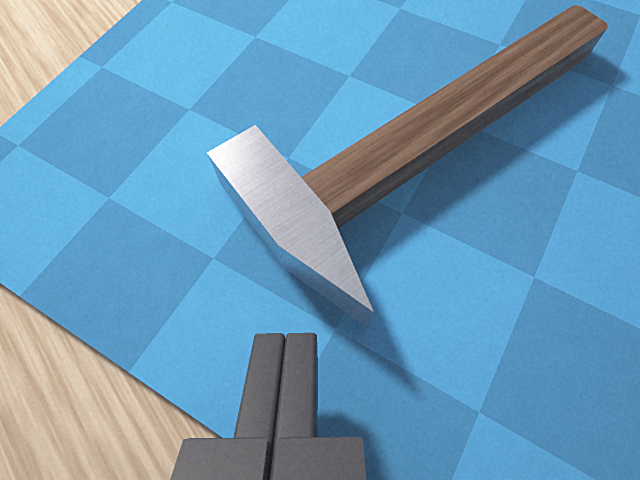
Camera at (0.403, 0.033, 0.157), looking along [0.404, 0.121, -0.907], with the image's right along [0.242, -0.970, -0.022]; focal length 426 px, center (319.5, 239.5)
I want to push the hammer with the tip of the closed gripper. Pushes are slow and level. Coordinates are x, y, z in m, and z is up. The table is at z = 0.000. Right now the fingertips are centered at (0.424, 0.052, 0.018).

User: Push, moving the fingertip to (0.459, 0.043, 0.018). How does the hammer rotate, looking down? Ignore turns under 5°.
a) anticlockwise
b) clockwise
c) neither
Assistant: a
